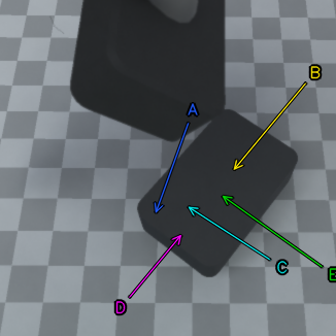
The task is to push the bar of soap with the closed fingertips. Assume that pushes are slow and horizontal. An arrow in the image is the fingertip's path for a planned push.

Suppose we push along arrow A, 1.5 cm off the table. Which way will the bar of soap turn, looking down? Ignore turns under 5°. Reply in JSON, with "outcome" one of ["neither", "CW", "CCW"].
{"outcome": "CCW"}
